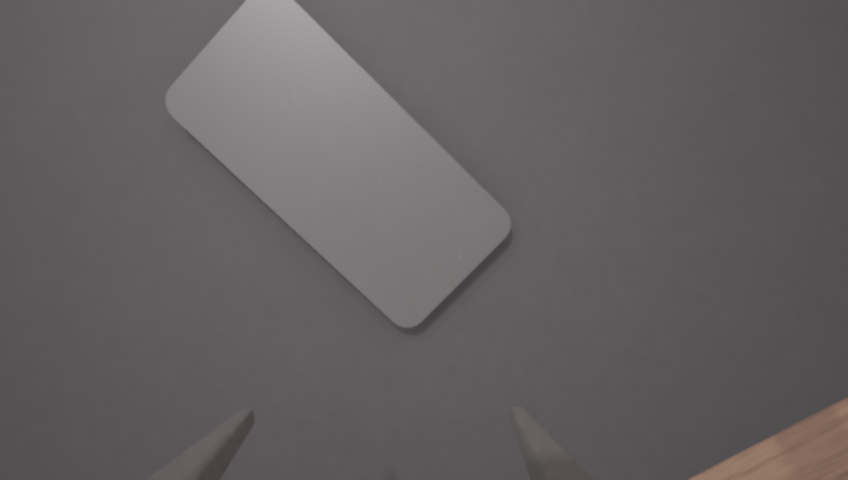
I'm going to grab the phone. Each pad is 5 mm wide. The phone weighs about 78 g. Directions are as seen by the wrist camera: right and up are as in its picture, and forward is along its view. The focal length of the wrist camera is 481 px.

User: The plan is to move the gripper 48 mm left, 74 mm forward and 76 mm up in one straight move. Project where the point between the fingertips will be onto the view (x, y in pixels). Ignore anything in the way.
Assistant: (280, 163)

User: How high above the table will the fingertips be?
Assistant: 25 mm

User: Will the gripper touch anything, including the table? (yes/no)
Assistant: no

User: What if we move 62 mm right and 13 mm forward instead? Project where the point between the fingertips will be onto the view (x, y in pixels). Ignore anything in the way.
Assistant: (607, 398)

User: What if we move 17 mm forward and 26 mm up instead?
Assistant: (387, 303)
